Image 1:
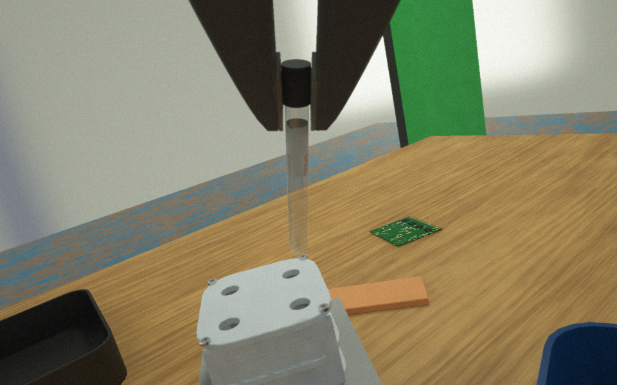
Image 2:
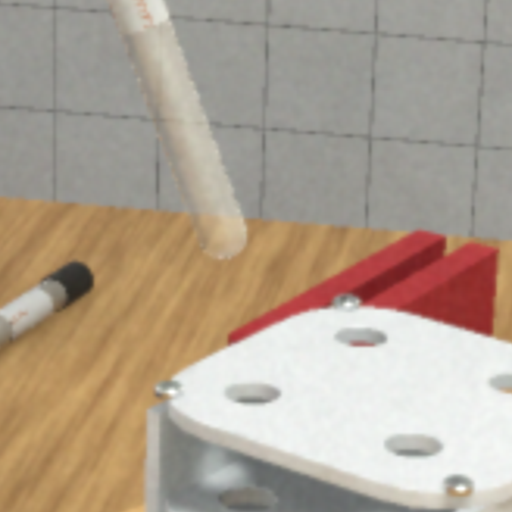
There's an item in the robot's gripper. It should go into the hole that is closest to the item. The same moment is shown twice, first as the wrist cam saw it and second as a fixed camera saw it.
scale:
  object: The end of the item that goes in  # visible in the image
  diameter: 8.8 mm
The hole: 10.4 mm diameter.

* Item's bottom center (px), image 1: (298, 251)
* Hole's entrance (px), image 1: (299, 303)
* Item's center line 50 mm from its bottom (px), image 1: (297, 157)
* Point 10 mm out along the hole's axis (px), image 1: (295, 285)
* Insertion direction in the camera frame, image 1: [0.21, 0.94, 0.27]
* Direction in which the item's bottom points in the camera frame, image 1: [0.00, 0.83, 0.56]
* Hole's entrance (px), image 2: (252, 392)
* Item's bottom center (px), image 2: (230, 255)
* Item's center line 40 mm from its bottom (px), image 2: (151, 43)
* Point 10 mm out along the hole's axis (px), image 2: (253, 340)
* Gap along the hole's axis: 27.3 mm
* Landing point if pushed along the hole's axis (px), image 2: (225, 398)
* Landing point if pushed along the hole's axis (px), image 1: (310, 302)
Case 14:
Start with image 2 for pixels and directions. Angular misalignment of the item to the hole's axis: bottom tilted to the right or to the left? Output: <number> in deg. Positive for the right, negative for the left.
21
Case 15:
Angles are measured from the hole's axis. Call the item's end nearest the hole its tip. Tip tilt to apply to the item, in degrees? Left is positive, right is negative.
+21°
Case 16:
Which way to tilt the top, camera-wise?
Toward the camera.
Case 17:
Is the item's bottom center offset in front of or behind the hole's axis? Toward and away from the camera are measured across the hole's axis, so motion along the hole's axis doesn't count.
In front
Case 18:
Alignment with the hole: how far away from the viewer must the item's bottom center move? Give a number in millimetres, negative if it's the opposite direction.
3.1
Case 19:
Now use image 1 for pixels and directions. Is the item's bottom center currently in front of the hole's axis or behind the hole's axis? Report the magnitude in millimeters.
In front, 1.7 mm
